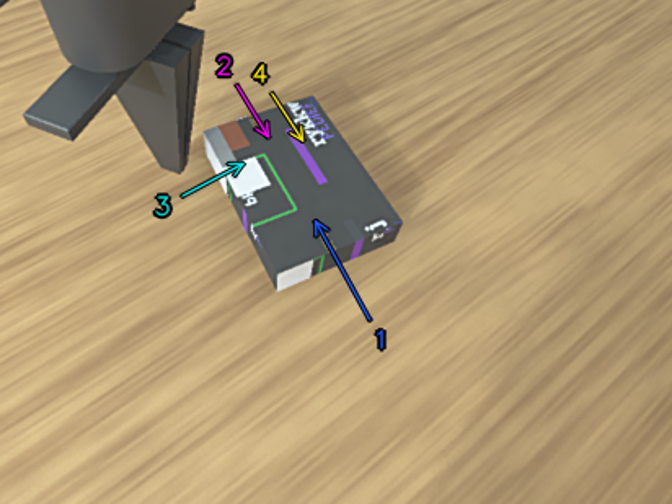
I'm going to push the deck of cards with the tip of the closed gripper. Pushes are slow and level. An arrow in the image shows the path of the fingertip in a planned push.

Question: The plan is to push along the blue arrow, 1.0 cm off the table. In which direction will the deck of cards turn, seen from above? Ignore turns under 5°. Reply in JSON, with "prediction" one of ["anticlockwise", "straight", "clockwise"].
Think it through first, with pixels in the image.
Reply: The push goes from [369, 319] to [315, 221].
In the image, it goes mostly up.
The center of mass is at [296, 184].
The push's line passes through the center of mass.
Pushing up, through the center of mass, slides it with almost no turn.
Answer: {"prediction": "straight"}
